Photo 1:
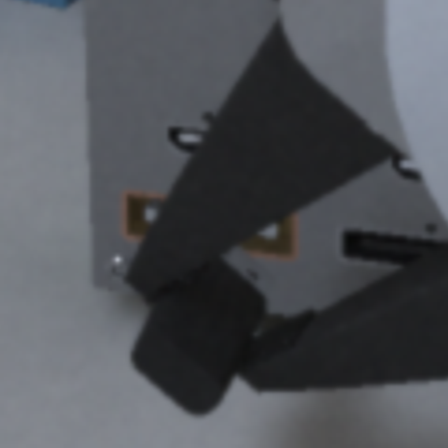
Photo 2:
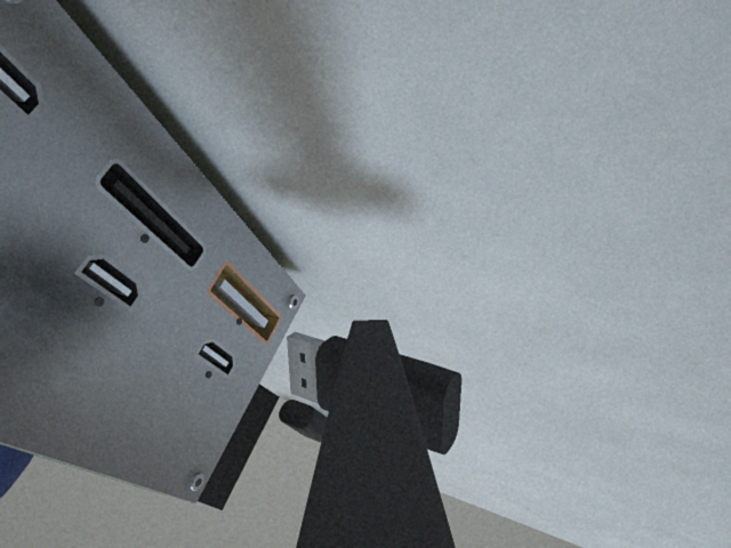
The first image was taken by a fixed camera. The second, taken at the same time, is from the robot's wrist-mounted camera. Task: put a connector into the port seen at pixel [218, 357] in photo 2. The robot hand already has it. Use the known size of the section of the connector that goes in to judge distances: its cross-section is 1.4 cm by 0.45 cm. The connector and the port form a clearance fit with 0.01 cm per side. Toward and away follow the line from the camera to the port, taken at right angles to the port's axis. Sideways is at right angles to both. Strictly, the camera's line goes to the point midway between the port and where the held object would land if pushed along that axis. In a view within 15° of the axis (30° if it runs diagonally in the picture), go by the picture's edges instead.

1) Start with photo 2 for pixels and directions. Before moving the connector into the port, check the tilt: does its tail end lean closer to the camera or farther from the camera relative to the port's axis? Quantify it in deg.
closer, 1°
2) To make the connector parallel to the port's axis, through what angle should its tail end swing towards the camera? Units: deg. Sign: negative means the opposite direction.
-1
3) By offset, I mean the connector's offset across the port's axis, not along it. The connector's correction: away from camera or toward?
Away from the camera.
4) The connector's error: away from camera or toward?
Toward the camera.
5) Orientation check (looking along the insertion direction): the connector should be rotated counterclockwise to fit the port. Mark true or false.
True
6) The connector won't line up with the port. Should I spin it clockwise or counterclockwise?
Spin it 40° counterclockwise.
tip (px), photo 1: [236, 257]
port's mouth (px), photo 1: [208, 142]
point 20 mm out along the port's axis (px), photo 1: [176, 197]
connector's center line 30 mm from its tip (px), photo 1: [188, 351]
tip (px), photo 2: [294, 360]
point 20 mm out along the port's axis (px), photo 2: [274, 377]
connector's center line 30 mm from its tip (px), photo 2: [416, 402]
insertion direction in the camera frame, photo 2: [-0.85, -0.18, 0.49]
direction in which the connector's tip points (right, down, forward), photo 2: [-0.84, -0.18, 0.51]
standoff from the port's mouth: 32.9 mm
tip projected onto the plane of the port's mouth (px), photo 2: [191, 326]
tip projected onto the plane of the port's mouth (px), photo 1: [286, 163]
